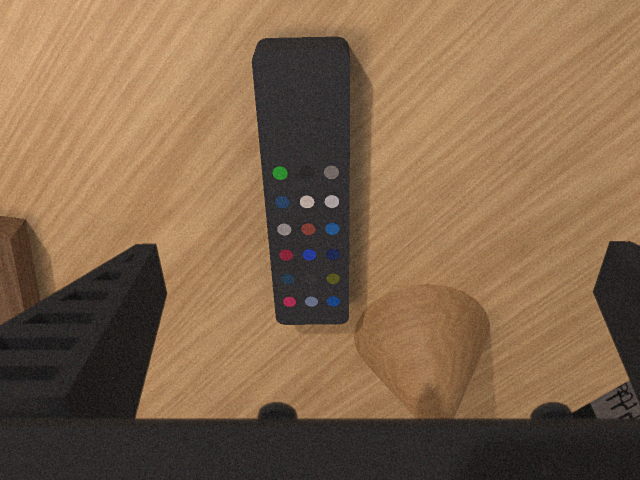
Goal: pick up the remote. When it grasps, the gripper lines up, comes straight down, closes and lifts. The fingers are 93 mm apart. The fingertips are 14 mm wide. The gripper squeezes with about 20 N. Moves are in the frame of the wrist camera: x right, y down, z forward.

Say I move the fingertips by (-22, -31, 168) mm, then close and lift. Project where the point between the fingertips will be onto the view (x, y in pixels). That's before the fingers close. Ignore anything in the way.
(300, 189)

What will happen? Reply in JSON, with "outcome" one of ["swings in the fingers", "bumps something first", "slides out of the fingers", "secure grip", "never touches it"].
{"outcome": "secure grip"}
